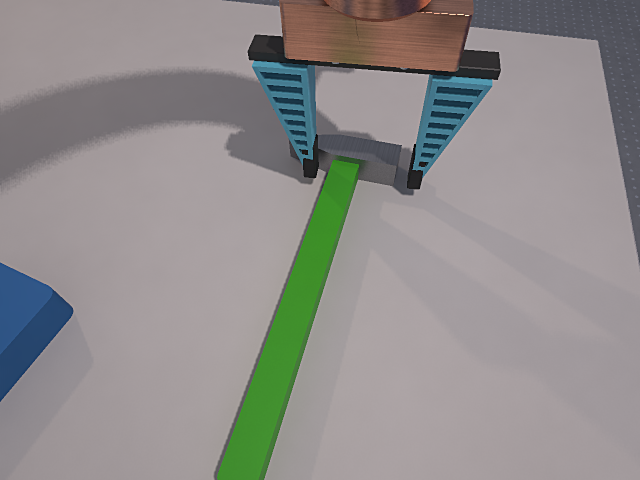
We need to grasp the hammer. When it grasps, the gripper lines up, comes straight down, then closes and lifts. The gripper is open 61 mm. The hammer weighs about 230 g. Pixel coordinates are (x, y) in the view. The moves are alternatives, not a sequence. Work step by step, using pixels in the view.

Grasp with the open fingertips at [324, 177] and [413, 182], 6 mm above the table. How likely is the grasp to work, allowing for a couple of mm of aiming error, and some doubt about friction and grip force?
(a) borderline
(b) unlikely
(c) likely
Way in: clear.
The fingers overlap it by 14 mm from their tips.
Width at the pads: 45 mm
Once gripped, the pads press on it about 10° from head-on.
Weight: about 230 g
Center of mass: [346, 174], 12 mm horizontally from the middle of where it's gripped
The pads can hold that.
Answer: c

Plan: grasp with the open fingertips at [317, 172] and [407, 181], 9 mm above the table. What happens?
Way in: clear.
The fingers overlap it by 11 mm from their tips.
Width at the pads: 44 mm
Once gripped, the pads press on it about 5° from head-on.
Weight: about 230 g
Center of mass: [346, 174], 11 mm horizontally from the middle of where it's gripped
The pads can hold that.
Answer: It's held firmly, and lifts cleanly.

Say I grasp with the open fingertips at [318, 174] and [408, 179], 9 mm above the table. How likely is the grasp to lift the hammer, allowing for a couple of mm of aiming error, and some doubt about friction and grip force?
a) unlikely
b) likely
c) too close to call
Way in: clear.
The fingers overlap it by 12 mm from their tips.
Width at the pads: 45 mm
Once gripped, the pads press on it about 10° from head-on.
Weight: about 230 g
Center of mass: [346, 174], 12 mm horizontally from the middle of where it's gripped
The pads can hold that.
Answer: b

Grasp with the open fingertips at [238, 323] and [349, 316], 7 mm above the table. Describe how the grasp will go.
Way in: clear.
The fingers overlap it by 8 mm from their tips.
Width at the pads: 22 mm
Once gripped, the pads press on it about 15° from head-on.
Weight: about 230 g
Center of mass: [346, 174], 110 mm horizontally from the middle of where it's gripped
That's more twist than the pads can resist.
Answer: It swings in the fingers, since they grip too far from its center of mass.

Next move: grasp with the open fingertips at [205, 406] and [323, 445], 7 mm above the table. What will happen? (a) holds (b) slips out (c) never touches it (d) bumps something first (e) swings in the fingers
Way in: clear.
The fingers overlap it by 8 mm from their tips.
Width at the pads: 18 mm
Once gripped, the pads press on it head-on.
Weight: about 230 g
Center of mass: [346, 174], 166 mm horizontally from the middle of where it's gripped
That's more twist than the pads can resist.
Answer: e
